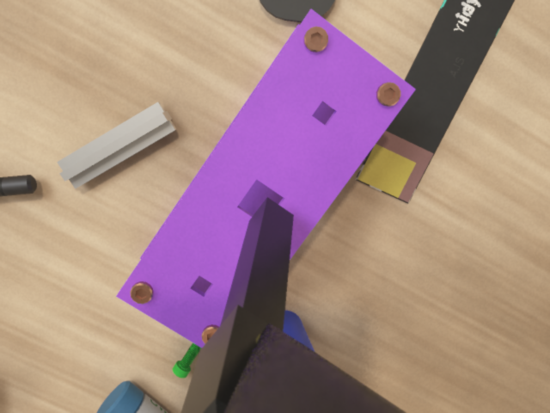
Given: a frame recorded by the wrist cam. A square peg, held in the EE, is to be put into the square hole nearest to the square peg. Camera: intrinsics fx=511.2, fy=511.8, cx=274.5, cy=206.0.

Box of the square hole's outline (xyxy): [237, 179, 284, 225]
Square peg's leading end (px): [271, 217]

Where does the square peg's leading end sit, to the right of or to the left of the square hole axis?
Right

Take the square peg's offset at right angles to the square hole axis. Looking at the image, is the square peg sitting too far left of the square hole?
No

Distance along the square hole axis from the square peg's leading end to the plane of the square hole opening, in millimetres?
Unclear when looking along the axis: probably 0 to 16 mm. A side view would help.
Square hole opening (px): [260, 202]

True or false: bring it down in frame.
False

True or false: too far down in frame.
True
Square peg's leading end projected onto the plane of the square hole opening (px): [269, 209]

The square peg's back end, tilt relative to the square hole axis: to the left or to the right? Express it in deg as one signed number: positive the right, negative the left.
-7
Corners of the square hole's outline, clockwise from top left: [256, 179], [284, 198], [265, 225], [237, 207]
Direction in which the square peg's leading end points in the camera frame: [0.07, -0.40, 0.91]

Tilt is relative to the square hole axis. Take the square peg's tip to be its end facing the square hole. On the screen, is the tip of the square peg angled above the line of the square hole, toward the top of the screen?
Yes

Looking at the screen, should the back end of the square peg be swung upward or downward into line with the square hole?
upward
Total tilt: 13°
